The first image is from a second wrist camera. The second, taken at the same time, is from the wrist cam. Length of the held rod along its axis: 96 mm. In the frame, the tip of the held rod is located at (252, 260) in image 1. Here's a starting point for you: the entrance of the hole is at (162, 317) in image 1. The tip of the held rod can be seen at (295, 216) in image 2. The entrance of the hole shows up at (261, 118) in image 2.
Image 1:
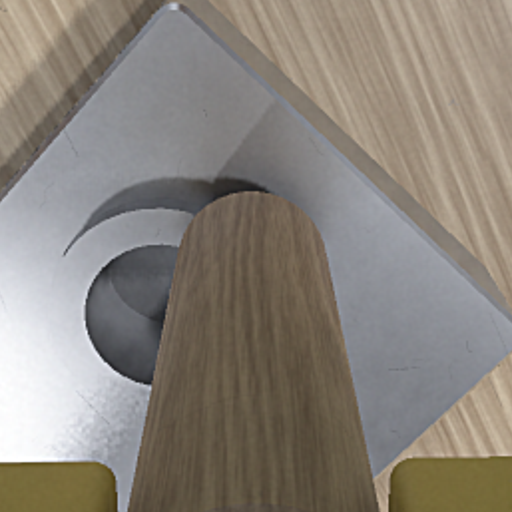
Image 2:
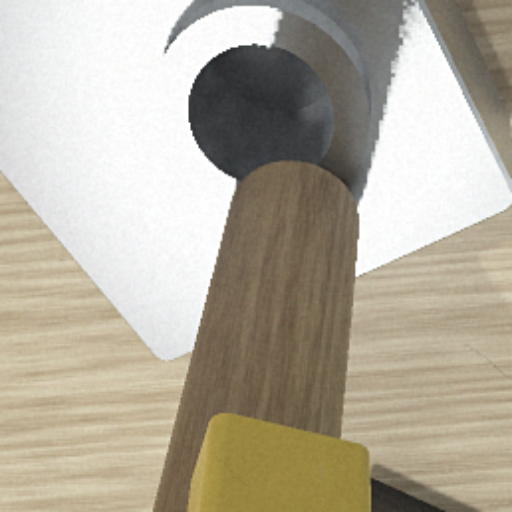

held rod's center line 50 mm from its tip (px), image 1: (253, 394)
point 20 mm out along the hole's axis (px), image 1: (151, 366)
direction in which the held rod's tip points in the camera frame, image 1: [-0.07, -0.40, 0.91]
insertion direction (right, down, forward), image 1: [-0.07, -0.40, 0.91]
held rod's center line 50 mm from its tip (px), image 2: (265, 393)
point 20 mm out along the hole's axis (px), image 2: (247, 177)
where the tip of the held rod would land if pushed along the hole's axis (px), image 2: (295, 211)
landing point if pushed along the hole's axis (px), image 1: (252, 257)
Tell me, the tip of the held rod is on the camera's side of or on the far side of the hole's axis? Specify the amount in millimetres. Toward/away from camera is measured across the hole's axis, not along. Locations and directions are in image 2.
far side, 15.7 mm
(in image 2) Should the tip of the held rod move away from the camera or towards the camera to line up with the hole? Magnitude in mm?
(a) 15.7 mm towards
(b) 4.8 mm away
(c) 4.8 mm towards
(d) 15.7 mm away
a
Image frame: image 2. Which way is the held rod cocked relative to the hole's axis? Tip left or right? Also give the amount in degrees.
0 degrees
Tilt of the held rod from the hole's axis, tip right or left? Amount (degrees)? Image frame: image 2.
0 degrees
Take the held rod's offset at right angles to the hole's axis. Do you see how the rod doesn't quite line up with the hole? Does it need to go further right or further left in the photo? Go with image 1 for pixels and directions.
It needs to go further left.
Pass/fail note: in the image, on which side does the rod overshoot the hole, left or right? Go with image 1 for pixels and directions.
Right
